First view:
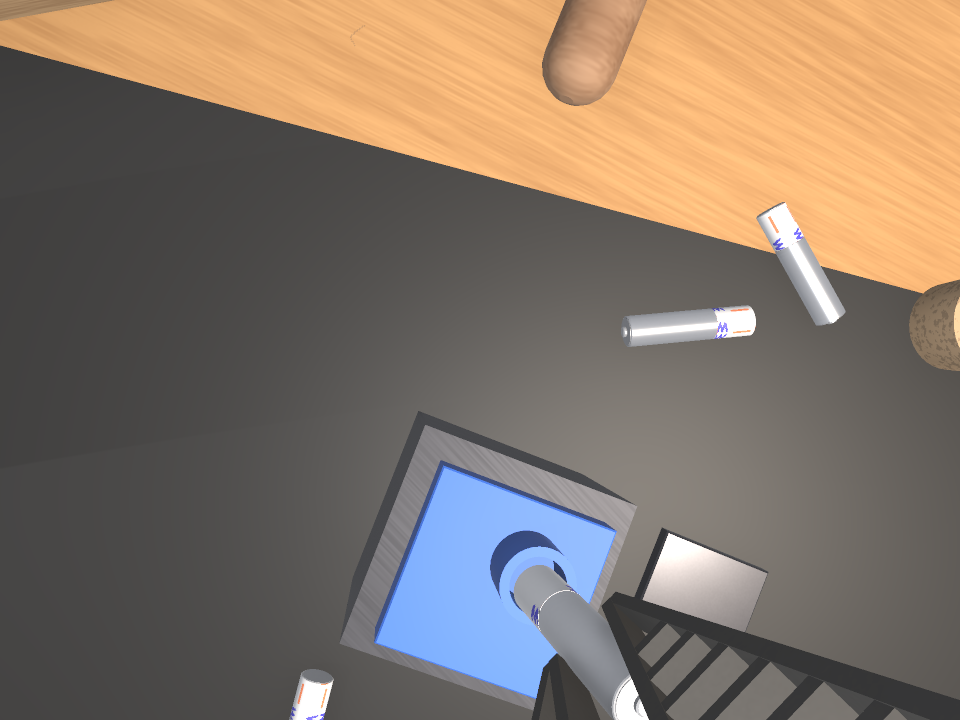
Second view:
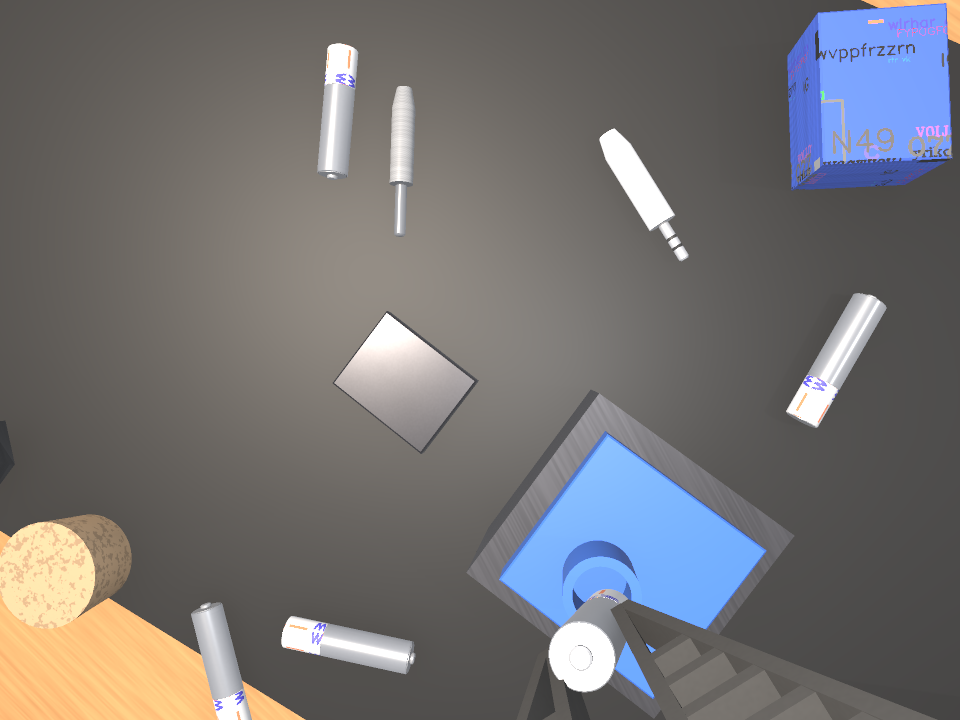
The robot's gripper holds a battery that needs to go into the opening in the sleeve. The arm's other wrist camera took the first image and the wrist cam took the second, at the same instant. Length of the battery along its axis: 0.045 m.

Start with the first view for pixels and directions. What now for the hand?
Tilt the battery's back end 11.2 deg to the left and 6.6 deg toward the top of the picture, pivoting on its tip. Move the battery 1.7 mm to the right and 1.6 mm toward the bottom of the picture. Then guide it straight in.
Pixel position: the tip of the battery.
(536, 587)
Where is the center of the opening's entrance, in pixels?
(538, 586)
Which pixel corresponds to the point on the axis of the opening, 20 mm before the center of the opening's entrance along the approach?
(558, 617)
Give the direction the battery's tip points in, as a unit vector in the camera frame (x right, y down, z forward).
[-0.31, -0.11, 0.95]
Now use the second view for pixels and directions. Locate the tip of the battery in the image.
(609, 614)
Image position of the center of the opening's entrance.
(601, 596)
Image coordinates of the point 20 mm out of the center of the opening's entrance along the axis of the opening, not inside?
(607, 627)
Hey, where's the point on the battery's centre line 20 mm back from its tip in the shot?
(598, 630)
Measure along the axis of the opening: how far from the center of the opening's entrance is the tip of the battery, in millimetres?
6.2 mm
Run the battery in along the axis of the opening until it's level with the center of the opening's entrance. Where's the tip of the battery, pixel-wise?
(607, 605)
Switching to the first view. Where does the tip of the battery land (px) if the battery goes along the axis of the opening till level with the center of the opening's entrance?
(530, 579)
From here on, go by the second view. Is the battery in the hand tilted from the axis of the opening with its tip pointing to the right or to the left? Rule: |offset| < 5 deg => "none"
Right
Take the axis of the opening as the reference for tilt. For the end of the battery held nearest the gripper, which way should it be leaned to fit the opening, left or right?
right
